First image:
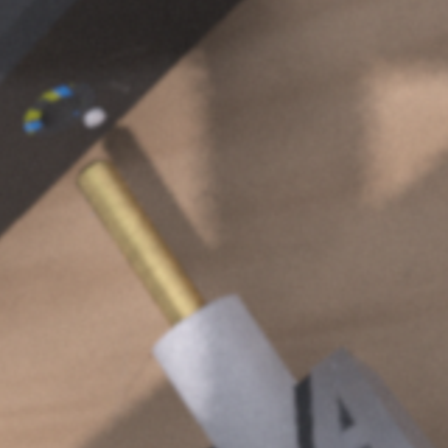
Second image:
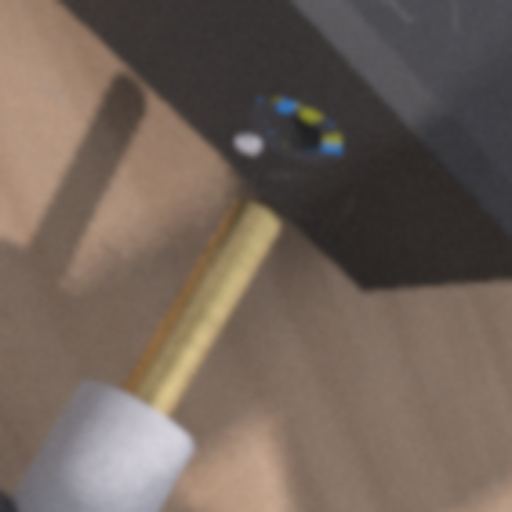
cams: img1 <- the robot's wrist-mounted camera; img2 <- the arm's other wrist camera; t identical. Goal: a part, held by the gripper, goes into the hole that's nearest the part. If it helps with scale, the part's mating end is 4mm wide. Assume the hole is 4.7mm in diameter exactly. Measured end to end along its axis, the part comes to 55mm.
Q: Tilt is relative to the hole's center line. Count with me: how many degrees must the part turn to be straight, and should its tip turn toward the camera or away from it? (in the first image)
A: 6 degrees, away from the camera.

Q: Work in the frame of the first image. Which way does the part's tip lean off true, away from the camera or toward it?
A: Toward
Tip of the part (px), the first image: (90, 168)
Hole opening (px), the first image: (60, 109)
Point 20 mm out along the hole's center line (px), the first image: (159, 279)
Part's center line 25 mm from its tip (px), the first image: (237, 386)
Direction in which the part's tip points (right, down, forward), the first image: [-0.55, -0.82, 0.13]
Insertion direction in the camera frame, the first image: [-0.50, -0.84, 0.23]
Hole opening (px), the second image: (294, 131)
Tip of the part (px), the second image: (260, 209)
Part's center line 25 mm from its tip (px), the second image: (87, 499)
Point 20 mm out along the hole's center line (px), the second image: (179, 355)
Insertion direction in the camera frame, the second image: [0.46, -0.86, 0.24]
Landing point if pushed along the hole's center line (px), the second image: (301, 130)
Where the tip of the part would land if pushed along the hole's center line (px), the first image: (55, 108)
